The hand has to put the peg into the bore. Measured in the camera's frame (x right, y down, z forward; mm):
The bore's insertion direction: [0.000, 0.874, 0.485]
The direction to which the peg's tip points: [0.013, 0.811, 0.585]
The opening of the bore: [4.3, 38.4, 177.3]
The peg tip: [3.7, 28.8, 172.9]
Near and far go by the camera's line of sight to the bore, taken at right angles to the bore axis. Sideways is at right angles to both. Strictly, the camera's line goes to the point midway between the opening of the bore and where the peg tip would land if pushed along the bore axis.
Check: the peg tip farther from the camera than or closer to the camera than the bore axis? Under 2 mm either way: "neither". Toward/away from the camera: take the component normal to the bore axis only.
neither
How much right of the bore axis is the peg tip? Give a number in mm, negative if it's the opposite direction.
-0.6
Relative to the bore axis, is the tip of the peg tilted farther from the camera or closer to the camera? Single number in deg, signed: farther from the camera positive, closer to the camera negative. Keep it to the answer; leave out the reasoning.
7
